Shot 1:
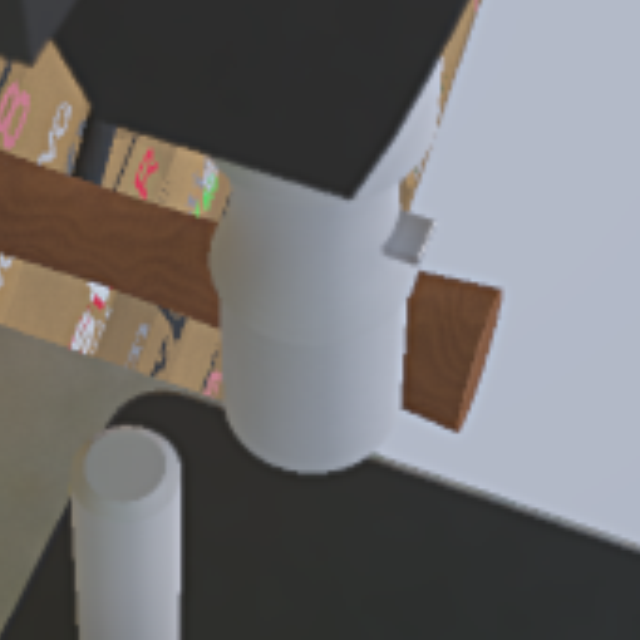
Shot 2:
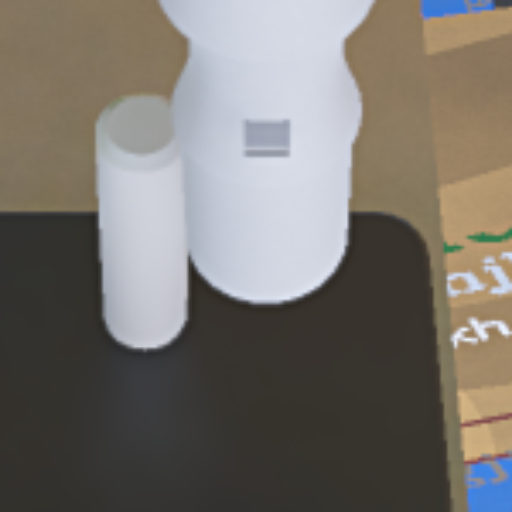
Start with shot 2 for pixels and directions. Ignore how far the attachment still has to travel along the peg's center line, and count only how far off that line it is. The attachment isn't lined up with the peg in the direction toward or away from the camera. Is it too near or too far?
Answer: Too near

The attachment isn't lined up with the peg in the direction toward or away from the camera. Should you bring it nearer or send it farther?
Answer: Farther

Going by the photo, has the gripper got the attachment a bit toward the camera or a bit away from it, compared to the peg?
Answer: A bit toward the camera, 11.7 mm.

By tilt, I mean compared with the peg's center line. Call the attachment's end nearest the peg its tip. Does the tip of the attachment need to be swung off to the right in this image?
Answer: No.

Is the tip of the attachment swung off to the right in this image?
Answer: Yes.

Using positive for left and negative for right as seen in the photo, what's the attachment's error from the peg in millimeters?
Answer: -12.0 mm

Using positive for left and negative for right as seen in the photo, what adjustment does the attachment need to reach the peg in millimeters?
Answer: +12.0 mm

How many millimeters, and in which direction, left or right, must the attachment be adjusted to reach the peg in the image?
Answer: 12.0 mm, left

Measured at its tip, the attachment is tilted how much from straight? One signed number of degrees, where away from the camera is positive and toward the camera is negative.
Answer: -2°

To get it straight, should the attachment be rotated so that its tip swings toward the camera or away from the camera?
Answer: Away from the camera

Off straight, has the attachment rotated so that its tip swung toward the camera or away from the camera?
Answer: Toward the camera
